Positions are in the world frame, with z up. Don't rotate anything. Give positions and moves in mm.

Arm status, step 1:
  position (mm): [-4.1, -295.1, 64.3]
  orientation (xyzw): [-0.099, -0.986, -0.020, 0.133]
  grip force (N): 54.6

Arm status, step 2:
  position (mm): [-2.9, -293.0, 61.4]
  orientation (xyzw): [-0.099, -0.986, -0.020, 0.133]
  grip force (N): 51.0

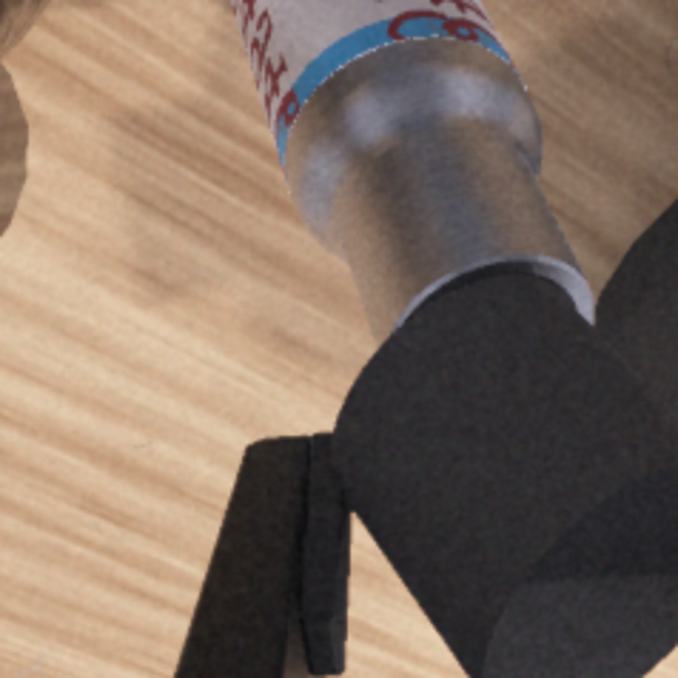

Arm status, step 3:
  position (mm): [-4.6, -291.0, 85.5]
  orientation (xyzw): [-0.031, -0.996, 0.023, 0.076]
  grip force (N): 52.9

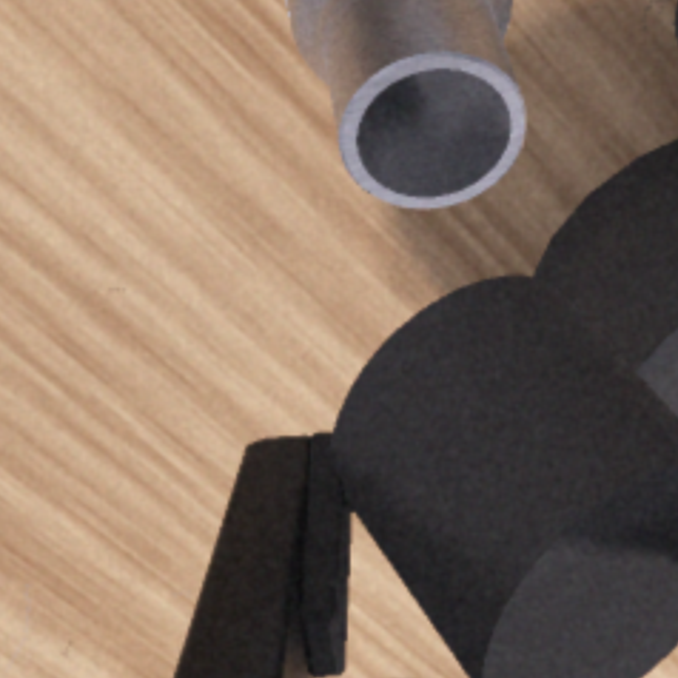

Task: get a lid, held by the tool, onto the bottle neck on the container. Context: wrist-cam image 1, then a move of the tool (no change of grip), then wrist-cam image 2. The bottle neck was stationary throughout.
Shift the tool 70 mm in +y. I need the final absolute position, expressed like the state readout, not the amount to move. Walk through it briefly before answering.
Now at [-4.6, -291.0, 85.5]
Move by [0.0, 70.0, 0.0]
x: -4.6 + 0.0 = -4.6
y: -291.0 + 70.0 = -221.0
z: 85.5 + 0.0 = 85.5
=> [-4.6, -221.0, 85.5]

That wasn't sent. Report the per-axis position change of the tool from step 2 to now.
[-1.7, 2.0, 24.1]
